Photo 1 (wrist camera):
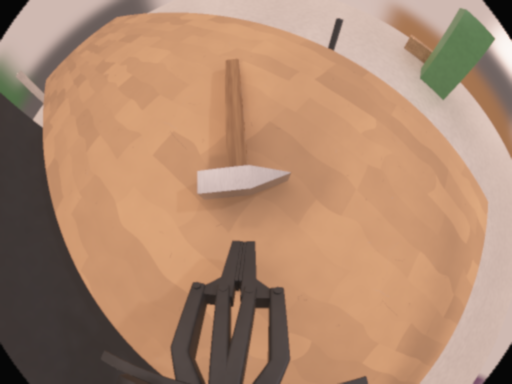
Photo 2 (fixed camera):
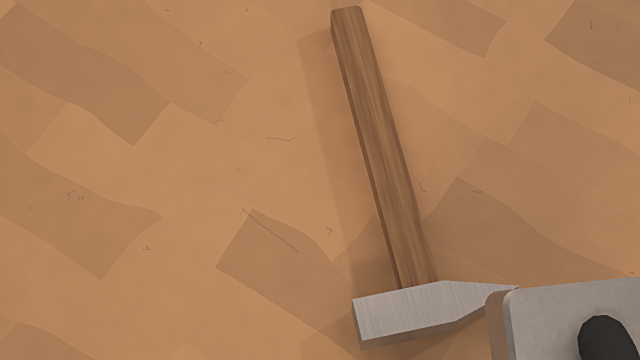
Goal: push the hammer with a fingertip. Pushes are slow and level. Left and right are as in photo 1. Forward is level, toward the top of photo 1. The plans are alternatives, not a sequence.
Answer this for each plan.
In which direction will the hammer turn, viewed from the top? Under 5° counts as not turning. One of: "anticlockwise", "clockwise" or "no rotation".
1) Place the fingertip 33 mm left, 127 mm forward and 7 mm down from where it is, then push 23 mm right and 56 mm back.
clockwise
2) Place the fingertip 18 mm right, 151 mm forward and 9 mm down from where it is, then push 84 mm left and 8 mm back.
anticlockwise
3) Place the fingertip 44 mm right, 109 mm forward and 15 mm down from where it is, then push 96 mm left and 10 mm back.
anticlockwise
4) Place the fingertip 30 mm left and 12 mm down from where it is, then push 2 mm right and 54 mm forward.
clockwise
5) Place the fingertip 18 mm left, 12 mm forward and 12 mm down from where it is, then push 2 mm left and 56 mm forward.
clockwise
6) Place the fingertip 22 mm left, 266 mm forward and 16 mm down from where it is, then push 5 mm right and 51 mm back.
no rotation
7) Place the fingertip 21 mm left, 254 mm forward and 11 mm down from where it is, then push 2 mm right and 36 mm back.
no rotation
